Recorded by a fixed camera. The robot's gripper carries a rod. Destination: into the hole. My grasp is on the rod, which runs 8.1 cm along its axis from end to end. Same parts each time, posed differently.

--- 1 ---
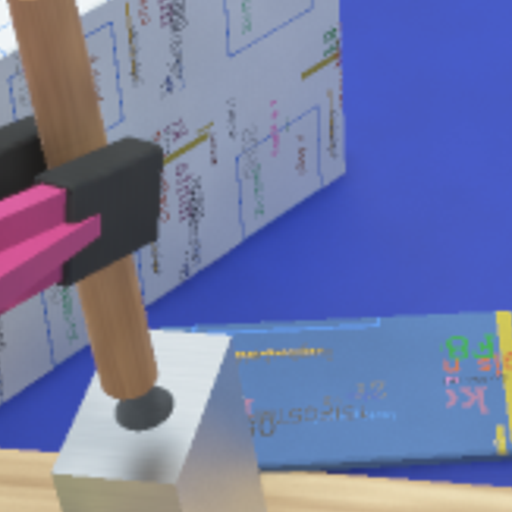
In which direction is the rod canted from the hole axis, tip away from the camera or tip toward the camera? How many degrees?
0 degrees

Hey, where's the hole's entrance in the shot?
(144, 407)

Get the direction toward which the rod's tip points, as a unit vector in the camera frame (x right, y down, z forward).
[0.07, 0.84, 0.54]

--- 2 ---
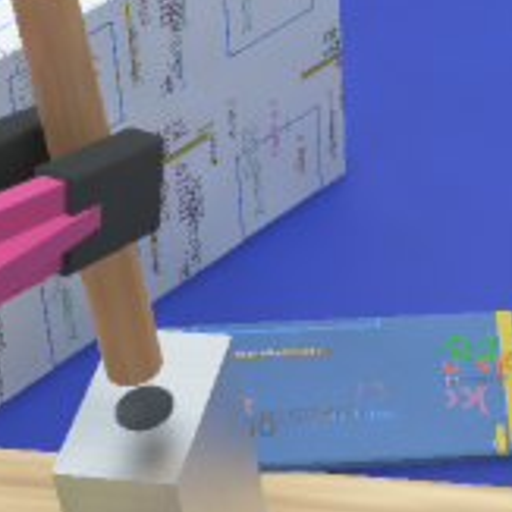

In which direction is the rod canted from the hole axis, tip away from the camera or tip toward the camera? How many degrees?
0 degrees

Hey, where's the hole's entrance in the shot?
(144, 407)

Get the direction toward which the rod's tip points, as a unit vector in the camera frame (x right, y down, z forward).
[0.08, 0.83, 0.54]

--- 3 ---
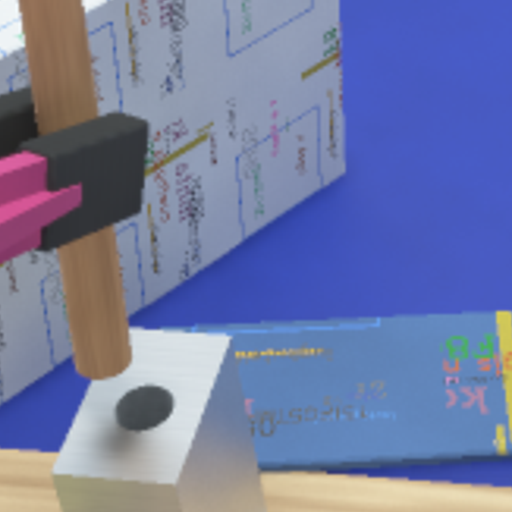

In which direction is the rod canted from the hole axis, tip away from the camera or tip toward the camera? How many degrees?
Toward, 4 degrees

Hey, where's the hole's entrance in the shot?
(144, 407)

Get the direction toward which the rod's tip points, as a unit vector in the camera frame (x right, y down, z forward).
[0.03, 0.88, 0.47]

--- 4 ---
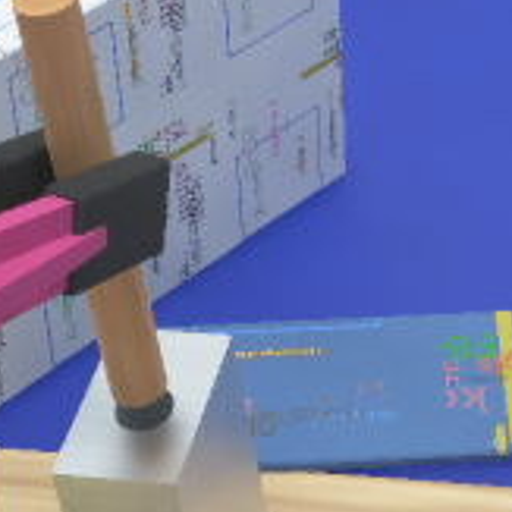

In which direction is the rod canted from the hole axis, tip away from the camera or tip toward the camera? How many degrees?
0 degrees

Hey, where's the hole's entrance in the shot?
(144, 407)

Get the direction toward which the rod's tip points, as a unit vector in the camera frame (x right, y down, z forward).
[0.08, 0.84, 0.54]

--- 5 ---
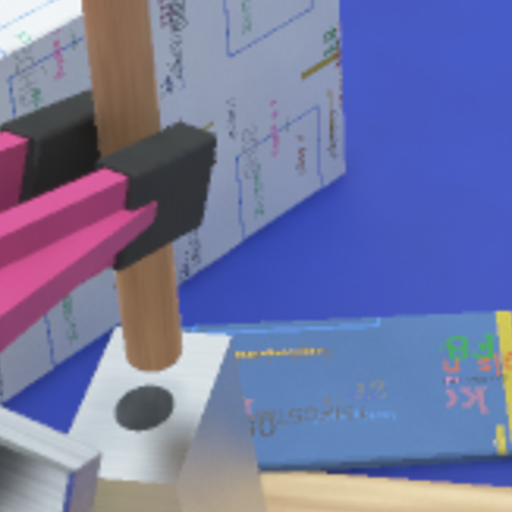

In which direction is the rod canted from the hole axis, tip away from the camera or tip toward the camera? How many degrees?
Away, 4 degrees

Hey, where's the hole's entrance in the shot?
(144, 407)

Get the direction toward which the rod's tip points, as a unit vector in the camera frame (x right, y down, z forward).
[-0.02, 0.81, 0.58]

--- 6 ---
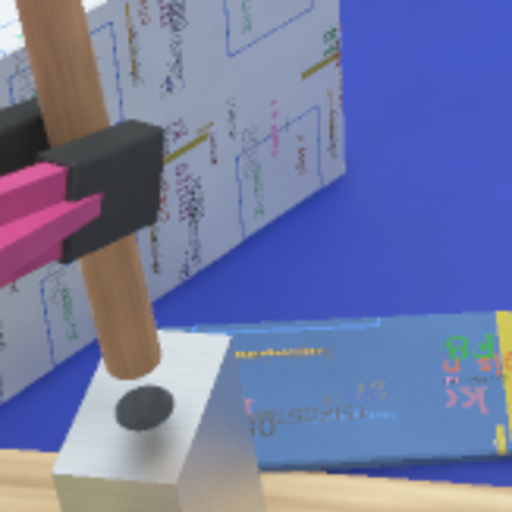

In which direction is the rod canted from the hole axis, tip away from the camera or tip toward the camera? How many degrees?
0 degrees

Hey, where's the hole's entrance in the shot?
(144, 407)

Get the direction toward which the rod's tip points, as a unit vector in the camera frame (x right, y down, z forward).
[0.08, 0.84, 0.53]
